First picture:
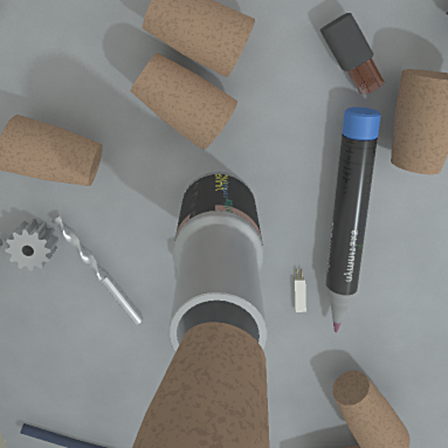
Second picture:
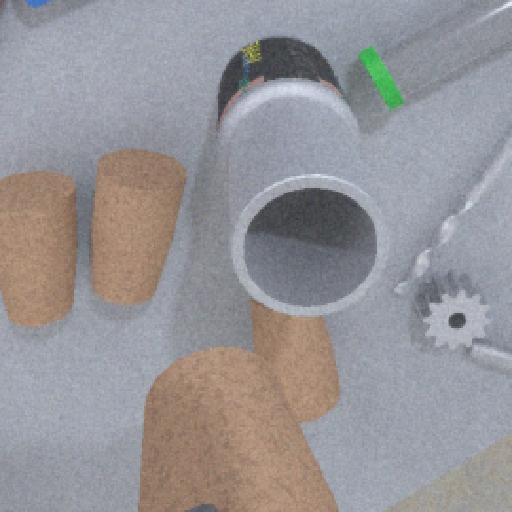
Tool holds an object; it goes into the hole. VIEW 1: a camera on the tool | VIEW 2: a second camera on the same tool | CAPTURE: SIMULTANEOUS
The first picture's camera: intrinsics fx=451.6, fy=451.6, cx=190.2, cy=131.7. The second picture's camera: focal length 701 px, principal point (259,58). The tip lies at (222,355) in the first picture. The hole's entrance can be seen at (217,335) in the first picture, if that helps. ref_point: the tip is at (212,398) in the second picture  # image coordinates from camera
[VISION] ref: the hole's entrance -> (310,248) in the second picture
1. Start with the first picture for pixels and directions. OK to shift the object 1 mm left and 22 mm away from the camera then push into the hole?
No. Tilt the object's rear end 10° right and 7° toward the camera, pivoting on its tip. Then make that move, and slide it straight in.
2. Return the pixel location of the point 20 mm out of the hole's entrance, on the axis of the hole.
(217,382)
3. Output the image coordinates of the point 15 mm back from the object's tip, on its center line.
(211,408)
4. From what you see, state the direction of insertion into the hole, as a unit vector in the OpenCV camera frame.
[0.06, -0.29, 0.96]
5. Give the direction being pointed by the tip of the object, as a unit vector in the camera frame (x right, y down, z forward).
[0.24, -0.39, 0.89]
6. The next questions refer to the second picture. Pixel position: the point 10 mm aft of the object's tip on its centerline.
(222,451)
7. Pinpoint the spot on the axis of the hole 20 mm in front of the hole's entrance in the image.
(323,308)
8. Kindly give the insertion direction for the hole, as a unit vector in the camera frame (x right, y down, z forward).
[-0.04, -0.29, 0.96]
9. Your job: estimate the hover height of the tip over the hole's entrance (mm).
32
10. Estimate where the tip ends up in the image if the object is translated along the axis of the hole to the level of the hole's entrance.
(215,284)
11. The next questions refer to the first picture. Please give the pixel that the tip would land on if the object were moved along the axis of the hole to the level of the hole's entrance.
(222,281)
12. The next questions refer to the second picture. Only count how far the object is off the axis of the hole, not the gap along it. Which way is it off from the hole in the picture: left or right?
Left
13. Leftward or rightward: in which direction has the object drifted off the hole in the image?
Leftward
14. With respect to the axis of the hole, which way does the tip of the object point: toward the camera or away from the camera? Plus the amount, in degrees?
7° toward
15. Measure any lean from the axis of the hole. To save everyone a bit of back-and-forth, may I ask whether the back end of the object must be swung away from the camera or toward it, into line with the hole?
Toward
